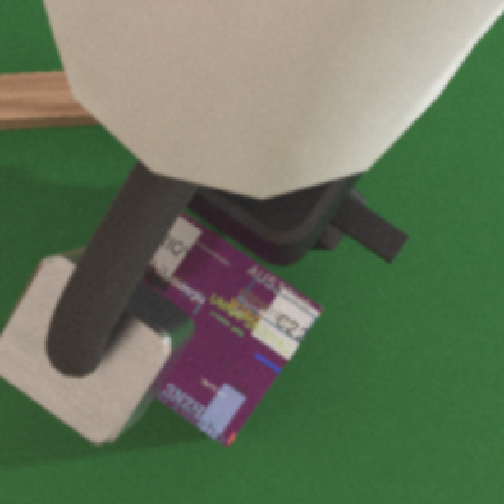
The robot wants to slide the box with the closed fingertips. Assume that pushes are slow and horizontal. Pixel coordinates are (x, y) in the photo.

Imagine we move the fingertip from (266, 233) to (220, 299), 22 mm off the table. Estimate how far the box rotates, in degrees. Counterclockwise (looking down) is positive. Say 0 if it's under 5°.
0
